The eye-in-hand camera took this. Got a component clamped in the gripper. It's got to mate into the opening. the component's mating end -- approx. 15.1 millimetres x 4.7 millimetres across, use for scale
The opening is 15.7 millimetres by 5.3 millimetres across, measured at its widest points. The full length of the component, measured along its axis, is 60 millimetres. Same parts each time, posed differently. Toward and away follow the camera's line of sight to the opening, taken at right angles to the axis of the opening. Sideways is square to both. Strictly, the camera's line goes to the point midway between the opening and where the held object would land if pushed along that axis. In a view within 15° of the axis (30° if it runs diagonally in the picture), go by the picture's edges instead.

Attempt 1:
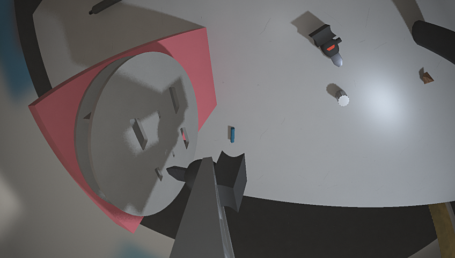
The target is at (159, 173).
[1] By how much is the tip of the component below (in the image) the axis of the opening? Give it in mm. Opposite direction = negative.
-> -4.2

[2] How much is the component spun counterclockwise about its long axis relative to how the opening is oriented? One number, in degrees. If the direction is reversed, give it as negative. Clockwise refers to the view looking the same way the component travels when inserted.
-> 2

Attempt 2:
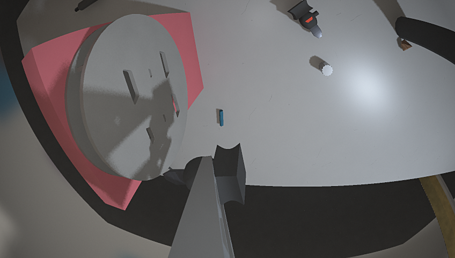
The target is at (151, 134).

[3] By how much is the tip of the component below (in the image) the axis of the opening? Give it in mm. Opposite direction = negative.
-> 31.4

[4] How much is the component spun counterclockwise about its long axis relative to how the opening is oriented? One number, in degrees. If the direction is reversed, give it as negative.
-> 0

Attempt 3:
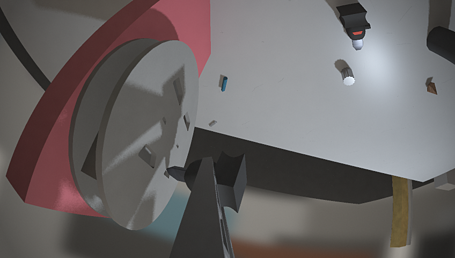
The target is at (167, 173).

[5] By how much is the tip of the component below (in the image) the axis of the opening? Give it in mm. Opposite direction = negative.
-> -2.2

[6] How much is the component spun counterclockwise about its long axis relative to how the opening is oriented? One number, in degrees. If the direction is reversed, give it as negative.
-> -24

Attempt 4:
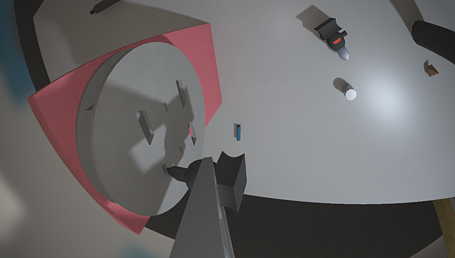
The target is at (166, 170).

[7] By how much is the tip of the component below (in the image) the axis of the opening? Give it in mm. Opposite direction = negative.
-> 0.0

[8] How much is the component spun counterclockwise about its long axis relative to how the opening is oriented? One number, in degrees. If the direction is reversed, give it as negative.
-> 0

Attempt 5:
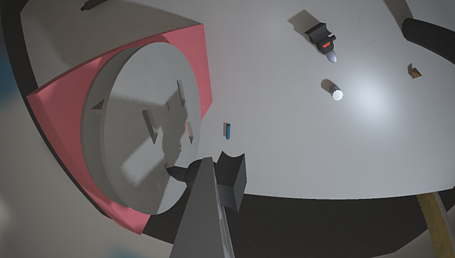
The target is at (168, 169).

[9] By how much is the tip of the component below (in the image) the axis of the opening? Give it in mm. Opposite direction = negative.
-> 1.5

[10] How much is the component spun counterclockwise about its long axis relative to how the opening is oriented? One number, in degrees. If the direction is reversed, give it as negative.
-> 0

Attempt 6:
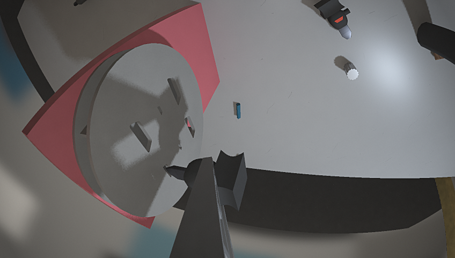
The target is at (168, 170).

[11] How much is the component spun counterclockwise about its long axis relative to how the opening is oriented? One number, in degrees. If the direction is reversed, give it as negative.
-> -4

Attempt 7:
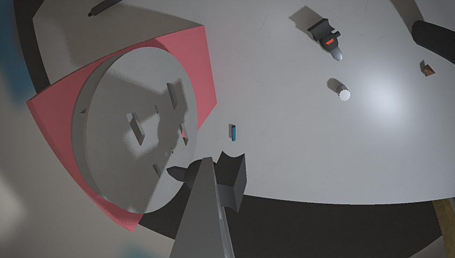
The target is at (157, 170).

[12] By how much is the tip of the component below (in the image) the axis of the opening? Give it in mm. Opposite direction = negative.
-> -1.2

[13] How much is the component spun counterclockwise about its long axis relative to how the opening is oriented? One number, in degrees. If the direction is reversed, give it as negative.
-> 0

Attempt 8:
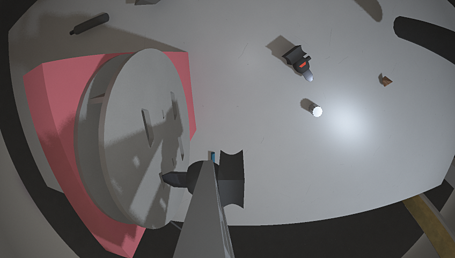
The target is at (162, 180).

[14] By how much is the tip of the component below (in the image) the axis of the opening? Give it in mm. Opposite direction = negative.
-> -1.6

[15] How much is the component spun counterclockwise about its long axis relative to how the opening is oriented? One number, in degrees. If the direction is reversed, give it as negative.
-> 9
